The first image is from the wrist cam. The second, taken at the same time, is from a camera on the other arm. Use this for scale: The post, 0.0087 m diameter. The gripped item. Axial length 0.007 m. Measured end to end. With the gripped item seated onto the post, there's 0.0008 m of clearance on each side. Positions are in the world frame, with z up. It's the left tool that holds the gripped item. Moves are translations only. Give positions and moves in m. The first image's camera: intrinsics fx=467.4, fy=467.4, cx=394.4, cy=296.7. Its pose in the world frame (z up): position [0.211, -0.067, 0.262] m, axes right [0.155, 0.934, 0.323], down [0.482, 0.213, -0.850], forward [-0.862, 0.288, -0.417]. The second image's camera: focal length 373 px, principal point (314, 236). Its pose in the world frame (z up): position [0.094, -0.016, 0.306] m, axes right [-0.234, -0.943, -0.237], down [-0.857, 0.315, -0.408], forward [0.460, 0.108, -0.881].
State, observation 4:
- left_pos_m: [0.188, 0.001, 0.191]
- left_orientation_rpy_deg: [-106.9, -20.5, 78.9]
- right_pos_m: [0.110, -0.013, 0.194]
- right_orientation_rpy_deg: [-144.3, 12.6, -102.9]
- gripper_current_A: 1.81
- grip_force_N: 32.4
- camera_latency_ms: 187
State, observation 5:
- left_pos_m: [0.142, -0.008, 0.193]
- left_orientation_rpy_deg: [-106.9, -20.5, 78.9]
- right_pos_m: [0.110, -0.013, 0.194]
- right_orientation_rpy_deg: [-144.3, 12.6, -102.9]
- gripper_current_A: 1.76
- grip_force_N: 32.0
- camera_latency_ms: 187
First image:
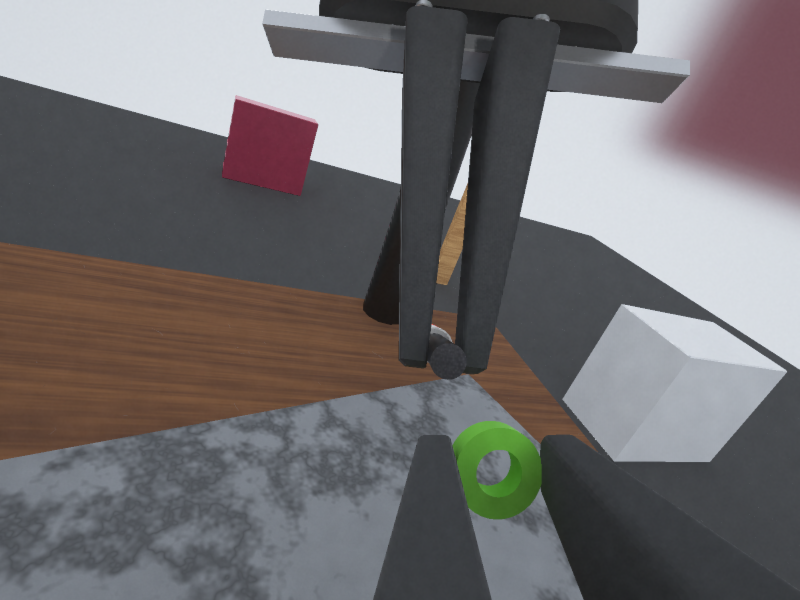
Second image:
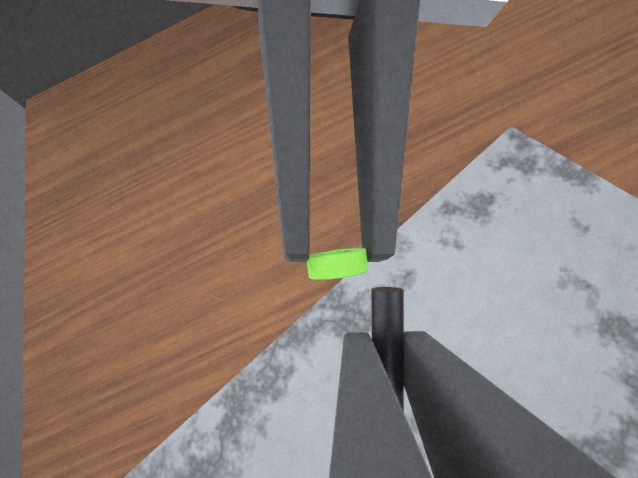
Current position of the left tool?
[0.142, -0.008, 0.193]

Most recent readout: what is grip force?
32.0 N
